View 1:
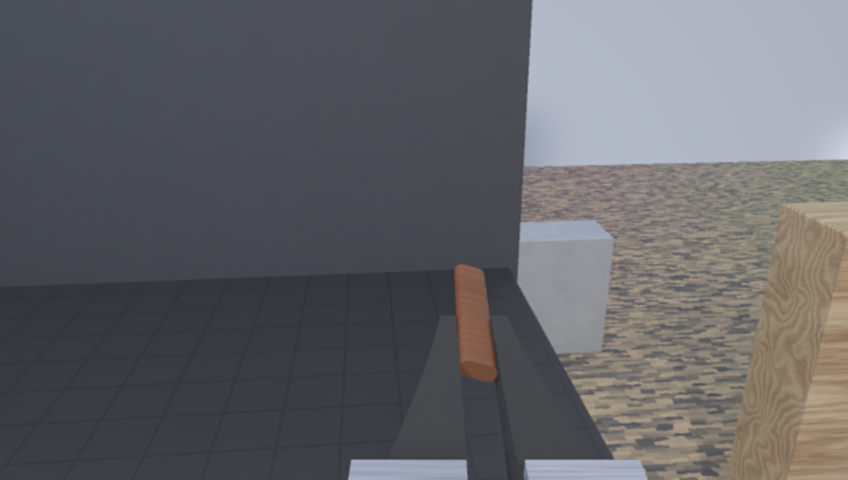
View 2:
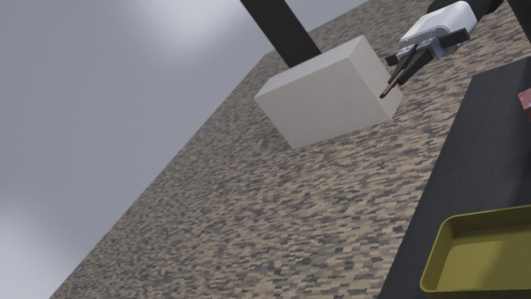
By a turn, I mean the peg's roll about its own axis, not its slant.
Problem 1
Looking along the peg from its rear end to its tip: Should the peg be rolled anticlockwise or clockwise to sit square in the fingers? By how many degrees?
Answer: anticlockwise, 17°
